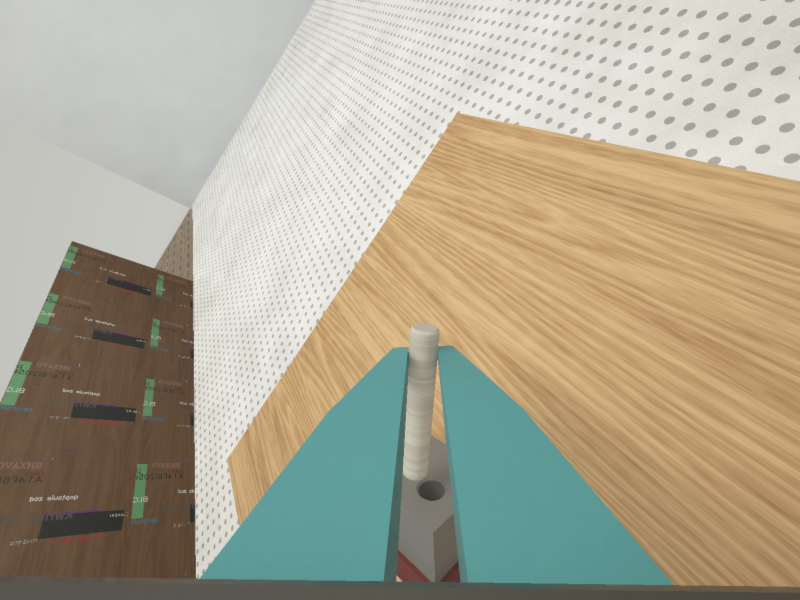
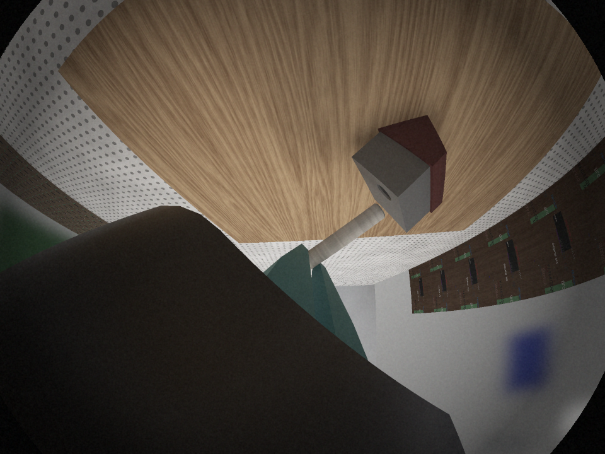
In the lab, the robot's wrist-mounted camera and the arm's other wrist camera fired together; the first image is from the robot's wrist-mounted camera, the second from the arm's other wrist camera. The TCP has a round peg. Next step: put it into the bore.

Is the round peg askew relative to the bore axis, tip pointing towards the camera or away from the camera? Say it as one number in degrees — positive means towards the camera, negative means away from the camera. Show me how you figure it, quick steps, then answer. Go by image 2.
If it were straight, the round peg would be seen about 83° from end-on
It's seen about 79° from end-on
Its rear end leans 83 - 79 = 4° towards the camera, so its tip points away from the camera
Answer: -4
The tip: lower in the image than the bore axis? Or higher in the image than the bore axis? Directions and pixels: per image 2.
Lower
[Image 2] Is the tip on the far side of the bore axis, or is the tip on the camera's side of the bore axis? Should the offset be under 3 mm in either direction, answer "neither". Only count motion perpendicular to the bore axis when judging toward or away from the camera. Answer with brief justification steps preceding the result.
Image 2: tip at x=380, y=209, bore at x=384, y=192
Image 1: tip at x=414, y=472, bore at x=431, y=488
Let g be the gap along the axis, d the offset away from image 2's camera, and s the offset downward in image 2
s ≈ 6.5 mm
In image 2 it looks 8.6 mm out along the axis: 0.98 g + 0.19 d = 8.6
In image 1 it looks 6.0 mm out along the axis: 0.73 g + 0.65 d - 0.23 s = 6.0
Solving: g = 8.4 mm, d = 2.1 mm
Answer: neither
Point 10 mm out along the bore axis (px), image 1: x=431, y=468
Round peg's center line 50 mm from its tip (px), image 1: x=422, y=364
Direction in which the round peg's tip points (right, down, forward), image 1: [-0.05, 0.96, 0.29]
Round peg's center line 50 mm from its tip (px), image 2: x=315, y=256
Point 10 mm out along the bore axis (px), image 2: x=372, y=203
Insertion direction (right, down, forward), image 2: [0.73, -0.65, -0.22]
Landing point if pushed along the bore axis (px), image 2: x=390, y=200
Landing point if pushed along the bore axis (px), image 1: x=415, y=488
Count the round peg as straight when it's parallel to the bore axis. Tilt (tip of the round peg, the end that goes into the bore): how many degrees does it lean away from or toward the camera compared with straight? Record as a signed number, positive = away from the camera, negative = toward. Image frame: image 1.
2°
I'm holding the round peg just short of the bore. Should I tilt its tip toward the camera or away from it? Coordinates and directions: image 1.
Toward the camera.
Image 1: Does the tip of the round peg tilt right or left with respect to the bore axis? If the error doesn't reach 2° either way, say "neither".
Left
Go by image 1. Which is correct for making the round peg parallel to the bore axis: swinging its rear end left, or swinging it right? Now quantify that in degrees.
Left, 6°
